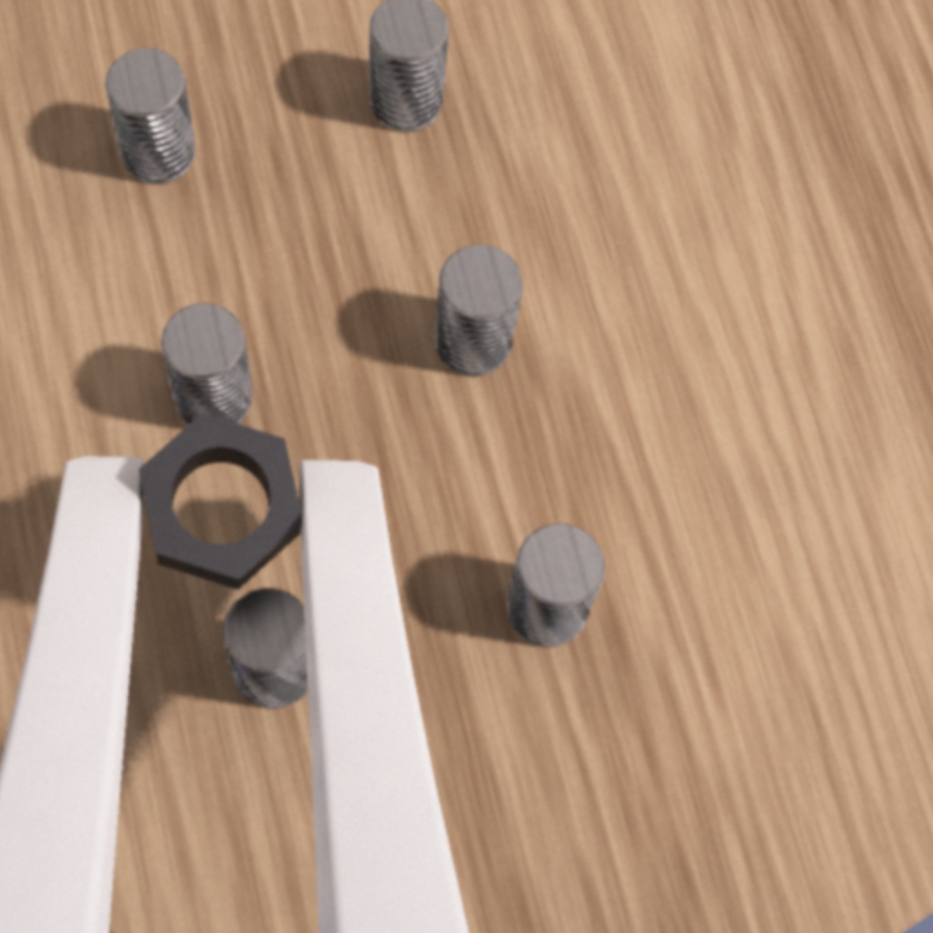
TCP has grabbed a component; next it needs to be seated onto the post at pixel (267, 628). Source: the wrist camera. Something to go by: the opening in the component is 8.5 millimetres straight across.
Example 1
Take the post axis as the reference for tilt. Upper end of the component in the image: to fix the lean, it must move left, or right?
left
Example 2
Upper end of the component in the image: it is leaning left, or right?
right
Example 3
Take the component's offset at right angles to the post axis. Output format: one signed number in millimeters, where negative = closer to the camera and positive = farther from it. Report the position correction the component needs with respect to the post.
-10.8
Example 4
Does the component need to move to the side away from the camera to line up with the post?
No
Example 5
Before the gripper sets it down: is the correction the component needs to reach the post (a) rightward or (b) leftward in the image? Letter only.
a
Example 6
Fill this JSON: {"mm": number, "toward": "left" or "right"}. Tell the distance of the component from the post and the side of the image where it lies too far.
{"mm": 2.2, "toward": "left"}
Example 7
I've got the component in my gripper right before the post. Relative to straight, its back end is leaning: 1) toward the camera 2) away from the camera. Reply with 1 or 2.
1
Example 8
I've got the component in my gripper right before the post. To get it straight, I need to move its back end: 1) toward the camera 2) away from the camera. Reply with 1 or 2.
2
